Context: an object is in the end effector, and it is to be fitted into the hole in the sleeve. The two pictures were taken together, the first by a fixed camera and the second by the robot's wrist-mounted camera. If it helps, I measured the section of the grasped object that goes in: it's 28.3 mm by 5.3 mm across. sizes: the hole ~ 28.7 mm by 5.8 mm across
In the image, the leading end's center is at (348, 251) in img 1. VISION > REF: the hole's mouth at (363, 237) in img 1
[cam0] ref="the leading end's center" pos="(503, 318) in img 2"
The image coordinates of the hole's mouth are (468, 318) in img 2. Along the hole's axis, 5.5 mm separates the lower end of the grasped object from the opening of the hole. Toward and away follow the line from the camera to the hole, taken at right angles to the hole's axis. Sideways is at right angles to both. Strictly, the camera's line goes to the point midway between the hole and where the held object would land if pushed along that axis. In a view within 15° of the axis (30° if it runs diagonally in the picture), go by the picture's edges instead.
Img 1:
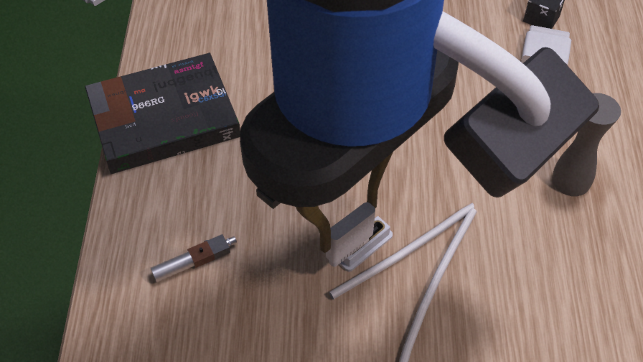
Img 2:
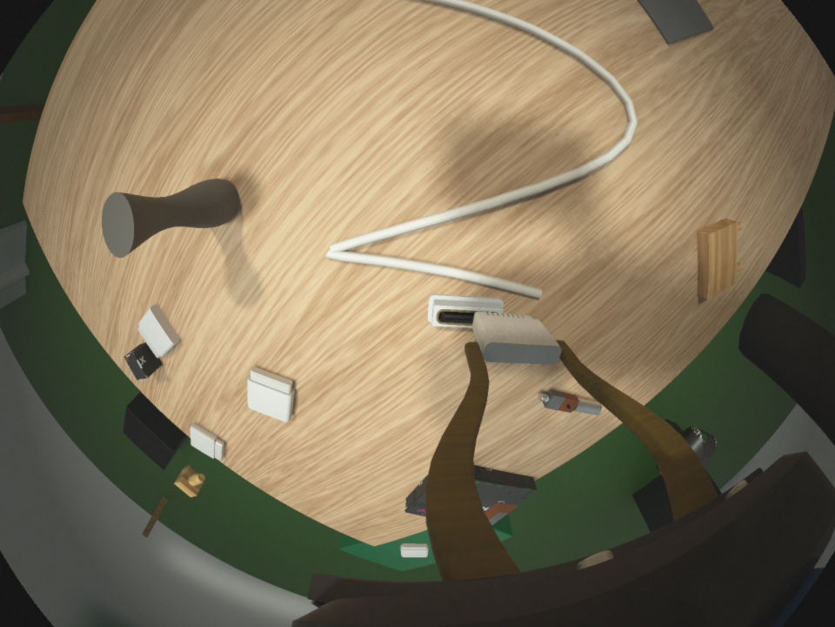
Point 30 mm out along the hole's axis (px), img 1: (365, 208)
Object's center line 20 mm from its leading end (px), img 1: (350, 232)
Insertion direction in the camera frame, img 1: [0.00, 0.58, 0.81]
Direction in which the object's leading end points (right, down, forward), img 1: [-0.02, 0.58, 0.82]
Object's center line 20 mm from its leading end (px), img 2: (515, 338)
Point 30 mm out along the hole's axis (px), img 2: (479, 350)
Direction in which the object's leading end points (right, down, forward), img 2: [0.01, -0.39, 0.92]
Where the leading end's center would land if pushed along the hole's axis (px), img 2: (500, 313)
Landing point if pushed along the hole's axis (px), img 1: (348, 256)
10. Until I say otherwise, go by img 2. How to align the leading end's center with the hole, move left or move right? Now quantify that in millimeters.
15 mm left
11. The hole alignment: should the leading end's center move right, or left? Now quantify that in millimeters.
15 mm left
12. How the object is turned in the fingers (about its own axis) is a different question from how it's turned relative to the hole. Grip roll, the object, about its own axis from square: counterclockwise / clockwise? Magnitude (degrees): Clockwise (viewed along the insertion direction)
4° clockwise
